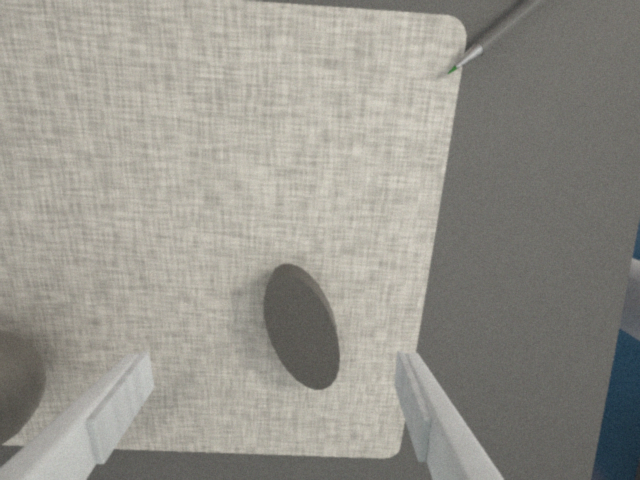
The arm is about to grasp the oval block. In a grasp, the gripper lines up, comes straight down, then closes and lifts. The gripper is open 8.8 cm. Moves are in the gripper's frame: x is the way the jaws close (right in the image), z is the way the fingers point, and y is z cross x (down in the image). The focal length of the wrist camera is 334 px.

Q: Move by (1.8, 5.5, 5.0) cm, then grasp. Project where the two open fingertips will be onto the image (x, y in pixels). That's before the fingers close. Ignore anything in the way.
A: (240, 393) and (399, 393)

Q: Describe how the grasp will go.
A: The fingers miss it, and close on air.

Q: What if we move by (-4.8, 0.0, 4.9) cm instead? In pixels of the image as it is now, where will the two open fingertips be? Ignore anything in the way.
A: (100, 305) and (277, 304)

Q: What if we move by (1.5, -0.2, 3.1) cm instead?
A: (218, 320) and (413, 320)
